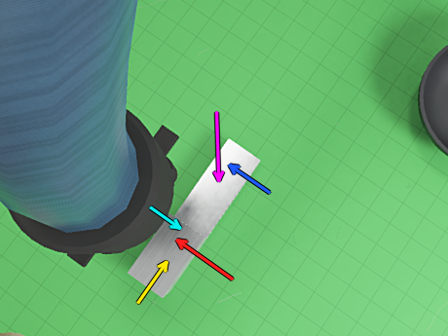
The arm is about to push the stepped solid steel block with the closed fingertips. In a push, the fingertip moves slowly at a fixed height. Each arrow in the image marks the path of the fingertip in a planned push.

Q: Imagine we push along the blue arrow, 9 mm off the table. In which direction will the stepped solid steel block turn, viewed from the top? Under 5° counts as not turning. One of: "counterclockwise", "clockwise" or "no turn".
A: counterclockwise
